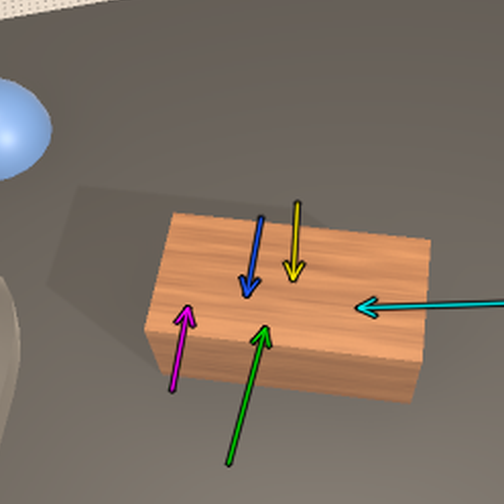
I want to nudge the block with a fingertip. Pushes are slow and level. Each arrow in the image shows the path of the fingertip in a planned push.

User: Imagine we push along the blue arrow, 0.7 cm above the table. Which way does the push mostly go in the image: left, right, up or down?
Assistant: down

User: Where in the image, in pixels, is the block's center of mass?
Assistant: (292, 309)

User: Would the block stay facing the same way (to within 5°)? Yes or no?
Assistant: No
